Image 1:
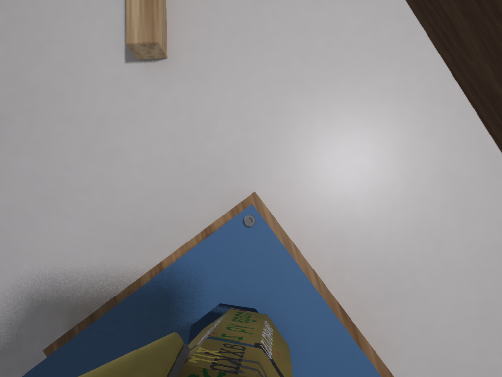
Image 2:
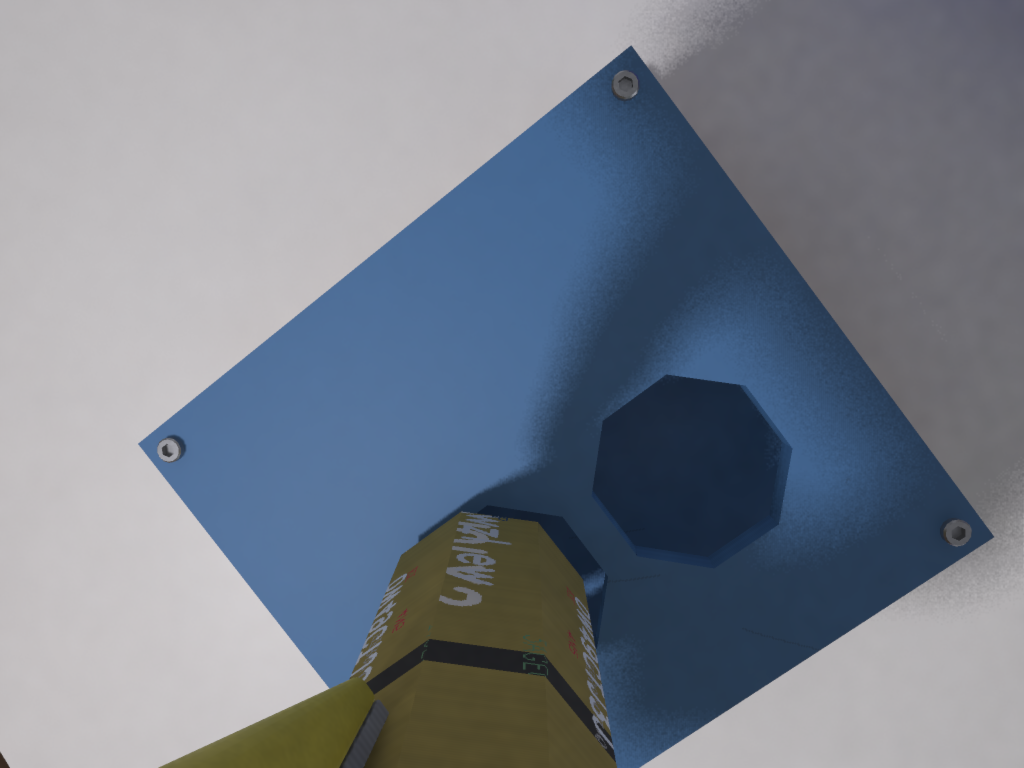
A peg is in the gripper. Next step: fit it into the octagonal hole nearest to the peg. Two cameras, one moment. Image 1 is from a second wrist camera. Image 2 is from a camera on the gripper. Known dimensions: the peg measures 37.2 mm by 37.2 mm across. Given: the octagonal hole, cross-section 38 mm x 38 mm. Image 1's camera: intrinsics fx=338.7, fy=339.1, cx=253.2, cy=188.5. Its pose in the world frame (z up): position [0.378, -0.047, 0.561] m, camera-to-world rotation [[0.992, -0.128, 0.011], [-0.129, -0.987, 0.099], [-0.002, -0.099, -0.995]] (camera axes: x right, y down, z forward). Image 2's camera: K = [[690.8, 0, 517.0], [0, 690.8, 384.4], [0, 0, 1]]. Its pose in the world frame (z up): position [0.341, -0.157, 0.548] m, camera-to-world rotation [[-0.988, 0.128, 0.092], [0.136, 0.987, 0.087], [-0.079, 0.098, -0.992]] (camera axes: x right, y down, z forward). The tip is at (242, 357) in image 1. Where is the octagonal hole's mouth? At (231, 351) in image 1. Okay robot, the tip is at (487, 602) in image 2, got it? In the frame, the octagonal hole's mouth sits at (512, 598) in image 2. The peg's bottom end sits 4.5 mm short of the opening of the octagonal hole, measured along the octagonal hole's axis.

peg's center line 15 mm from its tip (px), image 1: (238, 369)
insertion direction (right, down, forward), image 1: [0.00, 0.10, 1.00]
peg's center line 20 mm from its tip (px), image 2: (481, 657)
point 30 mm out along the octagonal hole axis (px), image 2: (497, 670)
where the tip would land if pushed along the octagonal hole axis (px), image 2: (489, 593)
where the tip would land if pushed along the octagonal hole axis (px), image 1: (242, 353)
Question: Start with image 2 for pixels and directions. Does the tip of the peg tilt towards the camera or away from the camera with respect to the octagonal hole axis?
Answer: towards
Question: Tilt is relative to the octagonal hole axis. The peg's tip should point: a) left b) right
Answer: b
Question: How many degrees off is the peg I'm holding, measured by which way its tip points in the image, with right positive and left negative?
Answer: -4.9°
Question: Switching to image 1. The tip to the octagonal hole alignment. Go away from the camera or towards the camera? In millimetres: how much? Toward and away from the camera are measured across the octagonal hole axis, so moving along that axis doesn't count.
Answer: 0.2 mm towards
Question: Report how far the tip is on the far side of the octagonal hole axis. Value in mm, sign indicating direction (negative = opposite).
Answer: 0.2
